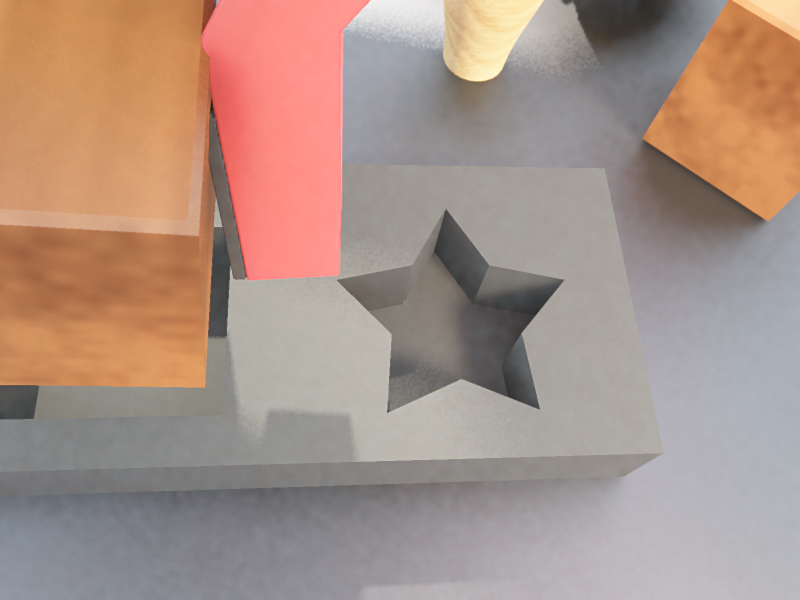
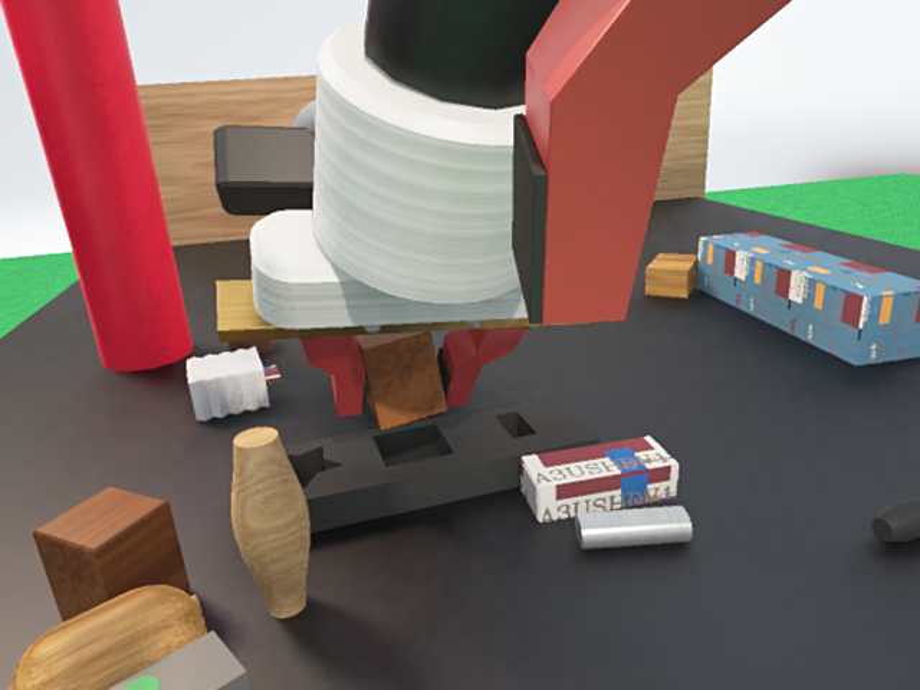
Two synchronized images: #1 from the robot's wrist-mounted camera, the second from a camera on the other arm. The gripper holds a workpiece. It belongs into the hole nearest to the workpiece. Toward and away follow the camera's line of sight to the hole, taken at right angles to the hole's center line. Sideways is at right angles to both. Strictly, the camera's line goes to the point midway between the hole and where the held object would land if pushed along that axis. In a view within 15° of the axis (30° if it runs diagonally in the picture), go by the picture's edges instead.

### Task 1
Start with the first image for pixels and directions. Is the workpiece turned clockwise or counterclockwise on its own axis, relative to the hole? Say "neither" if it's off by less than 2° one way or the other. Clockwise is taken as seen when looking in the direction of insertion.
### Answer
neither
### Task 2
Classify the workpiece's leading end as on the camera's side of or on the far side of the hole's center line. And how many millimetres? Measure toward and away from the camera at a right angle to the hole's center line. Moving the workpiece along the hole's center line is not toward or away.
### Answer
1.8 mm to the camera's side
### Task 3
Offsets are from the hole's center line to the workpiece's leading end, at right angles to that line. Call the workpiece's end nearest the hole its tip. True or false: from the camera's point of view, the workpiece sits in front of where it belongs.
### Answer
True
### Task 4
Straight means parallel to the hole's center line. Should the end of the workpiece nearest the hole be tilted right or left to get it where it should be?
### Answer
right
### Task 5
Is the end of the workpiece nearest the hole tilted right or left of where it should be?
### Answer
left
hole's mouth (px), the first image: [121, 316]
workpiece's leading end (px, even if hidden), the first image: [88, 274]
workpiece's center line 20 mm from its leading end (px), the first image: [52, 167]
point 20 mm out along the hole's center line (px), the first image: [75, 236]
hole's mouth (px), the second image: [412, 444]
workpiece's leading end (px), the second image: [407, 408]
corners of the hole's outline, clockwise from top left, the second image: [372, 436], [436, 424], [454, 453], [385, 467]
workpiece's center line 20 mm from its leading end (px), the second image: [396, 361]
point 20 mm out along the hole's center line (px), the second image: [407, 398]
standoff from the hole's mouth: 15.2 mm
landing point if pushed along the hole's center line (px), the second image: [410, 442]
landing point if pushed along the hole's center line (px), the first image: [121, 329]
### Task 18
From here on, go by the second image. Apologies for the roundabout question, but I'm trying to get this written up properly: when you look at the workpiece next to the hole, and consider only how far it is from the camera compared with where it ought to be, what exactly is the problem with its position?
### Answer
It's too far from the camera
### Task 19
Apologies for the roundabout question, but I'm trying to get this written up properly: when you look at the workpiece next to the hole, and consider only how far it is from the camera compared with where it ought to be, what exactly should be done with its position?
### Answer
Move it closer to the camera
